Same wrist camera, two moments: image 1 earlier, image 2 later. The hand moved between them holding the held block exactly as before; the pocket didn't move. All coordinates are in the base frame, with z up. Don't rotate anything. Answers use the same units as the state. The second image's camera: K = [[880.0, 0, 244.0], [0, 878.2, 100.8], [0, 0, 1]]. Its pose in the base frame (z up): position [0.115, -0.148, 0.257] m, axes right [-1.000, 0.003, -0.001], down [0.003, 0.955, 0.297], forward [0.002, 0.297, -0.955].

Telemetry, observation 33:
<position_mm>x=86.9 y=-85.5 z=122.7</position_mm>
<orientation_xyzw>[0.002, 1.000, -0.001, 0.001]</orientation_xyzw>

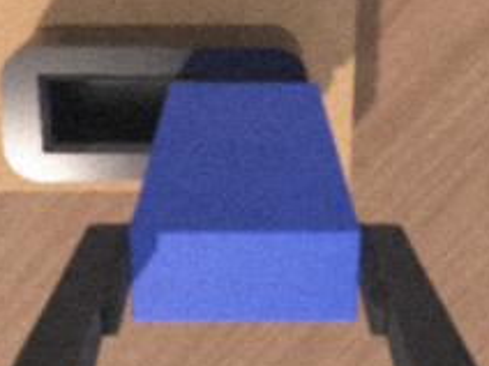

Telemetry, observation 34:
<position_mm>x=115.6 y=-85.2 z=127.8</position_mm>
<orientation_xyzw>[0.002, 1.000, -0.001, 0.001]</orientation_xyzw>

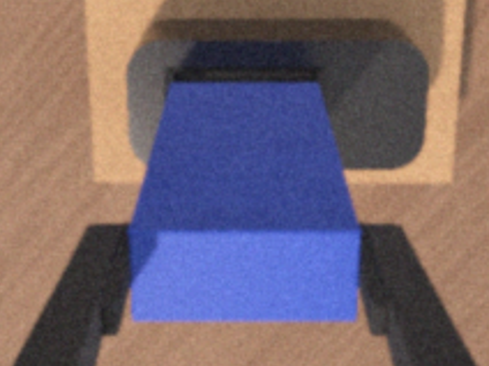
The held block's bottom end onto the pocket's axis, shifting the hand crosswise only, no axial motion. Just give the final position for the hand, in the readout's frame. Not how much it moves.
x=115.5 y=-85.2 z=127.8

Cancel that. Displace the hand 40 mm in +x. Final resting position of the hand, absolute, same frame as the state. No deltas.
x=155.6 y=-85.2 z=127.8

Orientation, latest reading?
[0.002, 1.000, -0.001, 0.001]

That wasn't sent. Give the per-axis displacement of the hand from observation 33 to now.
x=28.7 y=0.3 z=5.1

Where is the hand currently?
x=115.6 y=-85.2 z=127.8
